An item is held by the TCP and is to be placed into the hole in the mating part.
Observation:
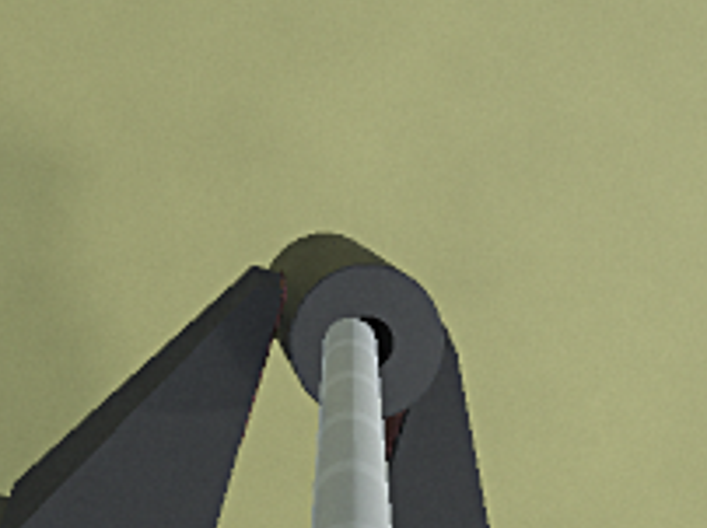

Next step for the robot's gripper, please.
Tilt the item's back end 7° right and 3° up in the image, pivoting on its tip. Shift the item 4 mm right and 2 mm down in the image. Then push it straight in.

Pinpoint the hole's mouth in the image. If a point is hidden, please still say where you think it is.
(367, 343)

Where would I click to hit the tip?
(350, 344)

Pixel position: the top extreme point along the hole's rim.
(367, 316)

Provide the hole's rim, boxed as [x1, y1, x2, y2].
[341, 316, 393, 370]

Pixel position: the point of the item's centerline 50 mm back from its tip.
(350, 451)

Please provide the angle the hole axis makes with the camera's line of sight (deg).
11°

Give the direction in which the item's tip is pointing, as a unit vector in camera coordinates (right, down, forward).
[-0.04, -0.37, 0.93]

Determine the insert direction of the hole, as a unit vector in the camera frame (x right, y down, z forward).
[-0.16, -0.32, 0.93]

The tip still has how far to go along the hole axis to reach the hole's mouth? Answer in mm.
Hard to tell from nearly end-on: roughly 1 to 23 mm. A side view would settle it.

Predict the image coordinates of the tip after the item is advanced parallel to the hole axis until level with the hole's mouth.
(337, 329)

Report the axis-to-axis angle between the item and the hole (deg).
8°
